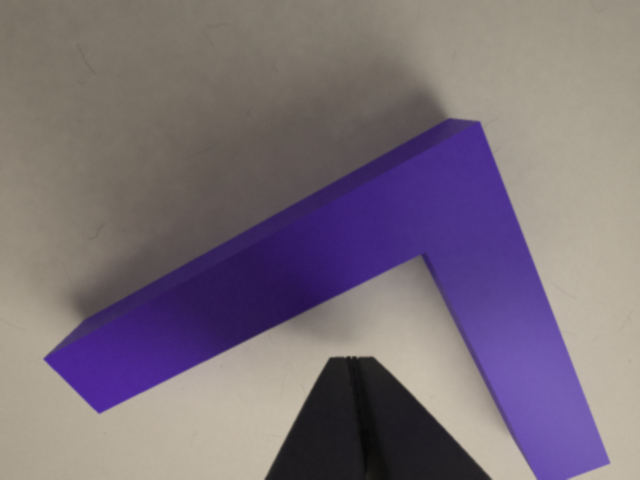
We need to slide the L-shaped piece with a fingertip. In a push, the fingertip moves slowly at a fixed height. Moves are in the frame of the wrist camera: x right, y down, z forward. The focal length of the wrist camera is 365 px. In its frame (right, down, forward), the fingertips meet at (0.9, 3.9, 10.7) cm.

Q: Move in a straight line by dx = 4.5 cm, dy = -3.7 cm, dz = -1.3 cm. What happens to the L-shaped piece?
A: It slides, and turns counterclockwise by about 5° (seen from above).

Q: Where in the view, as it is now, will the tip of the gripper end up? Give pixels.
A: (530, 247)

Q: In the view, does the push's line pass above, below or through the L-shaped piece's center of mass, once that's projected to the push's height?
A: Below it

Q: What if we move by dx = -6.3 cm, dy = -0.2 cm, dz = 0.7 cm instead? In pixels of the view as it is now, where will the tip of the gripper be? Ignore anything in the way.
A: (147, 358)
